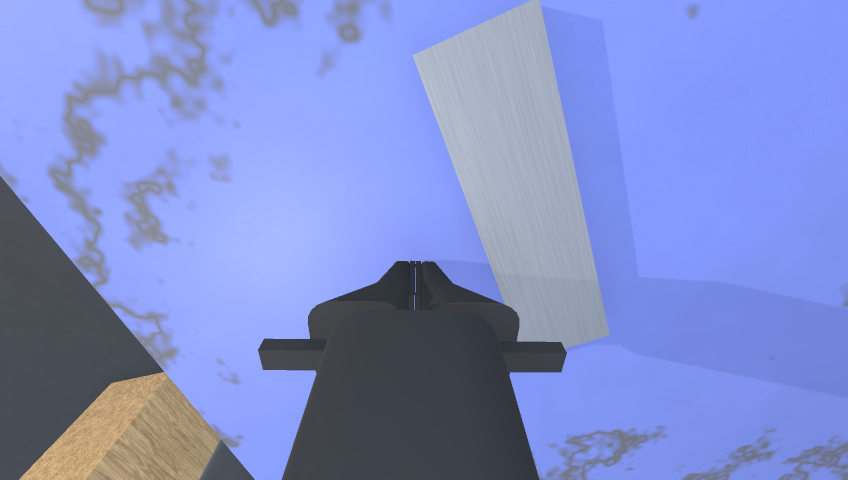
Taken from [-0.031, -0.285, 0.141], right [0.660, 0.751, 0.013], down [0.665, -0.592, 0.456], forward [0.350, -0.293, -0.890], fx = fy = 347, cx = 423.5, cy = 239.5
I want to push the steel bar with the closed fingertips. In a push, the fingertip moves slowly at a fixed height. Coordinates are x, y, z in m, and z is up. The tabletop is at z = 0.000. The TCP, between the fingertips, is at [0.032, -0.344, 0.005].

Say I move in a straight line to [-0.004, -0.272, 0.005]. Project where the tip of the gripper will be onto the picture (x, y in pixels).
[494, 96]

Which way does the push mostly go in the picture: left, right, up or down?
up

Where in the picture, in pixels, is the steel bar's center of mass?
[526, 217]

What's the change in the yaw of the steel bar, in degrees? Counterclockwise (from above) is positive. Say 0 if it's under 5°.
-22

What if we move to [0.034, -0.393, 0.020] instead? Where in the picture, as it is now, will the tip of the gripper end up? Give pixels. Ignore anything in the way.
[339, 350]

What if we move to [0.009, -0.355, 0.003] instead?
[362, 249]

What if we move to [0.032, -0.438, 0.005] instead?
[286, 369]
